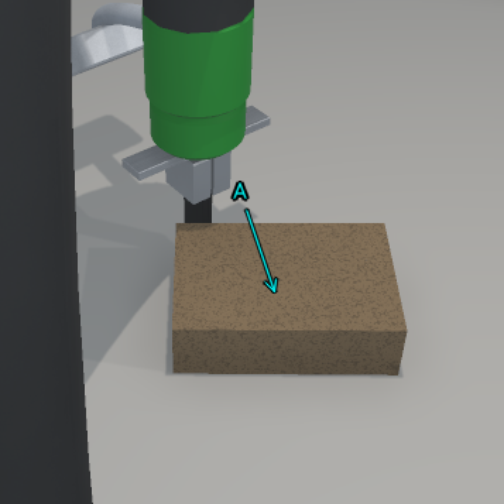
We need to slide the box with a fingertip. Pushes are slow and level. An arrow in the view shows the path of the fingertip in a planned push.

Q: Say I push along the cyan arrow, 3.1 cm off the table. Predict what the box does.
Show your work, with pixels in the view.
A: The push goes from (246, 210) to (274, 291).
In the view, it goes mostly down.
The center of mass is at (282, 295). Projected to the push's height, it's at (283, 280).
The push's line passes left of the center of mass.
Pushing down, left of the center of mass, turns it counterclockwise.
Answer: It slides, and turns counterclockwise by about 10° (seen from above).
